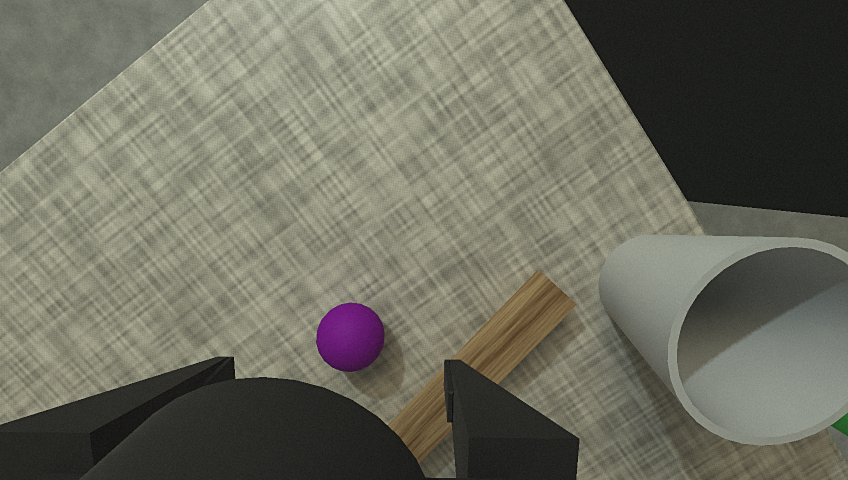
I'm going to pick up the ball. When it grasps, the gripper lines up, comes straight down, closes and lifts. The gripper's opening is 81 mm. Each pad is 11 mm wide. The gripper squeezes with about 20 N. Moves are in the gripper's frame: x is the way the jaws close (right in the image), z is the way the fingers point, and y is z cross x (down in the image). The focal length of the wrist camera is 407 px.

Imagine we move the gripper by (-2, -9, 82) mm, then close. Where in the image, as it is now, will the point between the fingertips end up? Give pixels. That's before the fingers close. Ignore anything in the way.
(364, 288)

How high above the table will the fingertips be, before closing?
8 mm

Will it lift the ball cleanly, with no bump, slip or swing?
No

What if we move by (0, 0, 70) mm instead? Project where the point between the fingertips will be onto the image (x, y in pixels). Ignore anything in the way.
(365, 310)

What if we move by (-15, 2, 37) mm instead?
(324, 338)

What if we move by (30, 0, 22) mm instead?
(416, 348)

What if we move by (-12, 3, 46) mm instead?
(334, 332)

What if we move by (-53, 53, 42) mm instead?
(253, 427)

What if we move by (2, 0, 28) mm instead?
(357, 341)

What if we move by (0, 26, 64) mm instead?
(363, 360)
